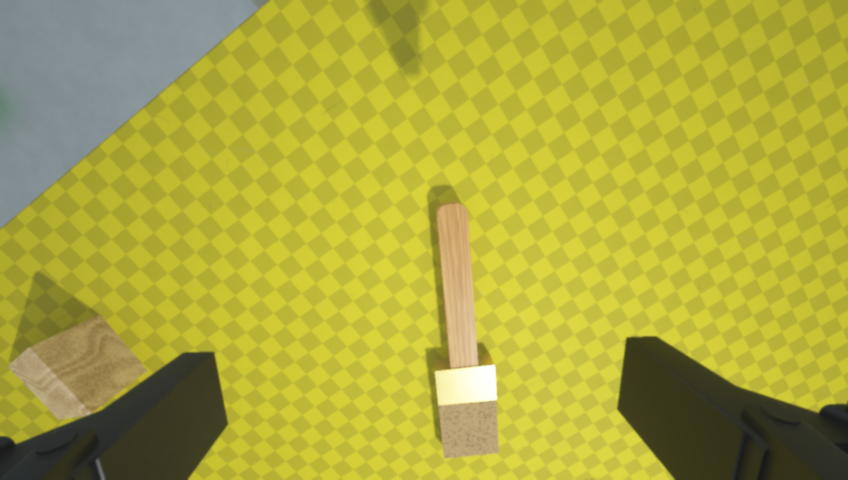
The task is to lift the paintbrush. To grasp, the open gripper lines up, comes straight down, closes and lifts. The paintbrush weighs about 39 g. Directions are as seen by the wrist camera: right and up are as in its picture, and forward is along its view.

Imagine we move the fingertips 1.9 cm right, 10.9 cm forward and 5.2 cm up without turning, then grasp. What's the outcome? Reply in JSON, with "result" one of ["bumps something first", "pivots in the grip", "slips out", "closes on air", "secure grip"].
{"result": "secure grip"}

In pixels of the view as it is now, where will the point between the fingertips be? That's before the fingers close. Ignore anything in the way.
(455, 215)

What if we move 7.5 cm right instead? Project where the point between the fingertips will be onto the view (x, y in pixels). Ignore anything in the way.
(705, 381)

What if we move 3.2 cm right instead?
(543, 381)

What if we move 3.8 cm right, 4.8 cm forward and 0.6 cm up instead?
(513, 315)

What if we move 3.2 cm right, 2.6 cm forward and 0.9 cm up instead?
(515, 321)
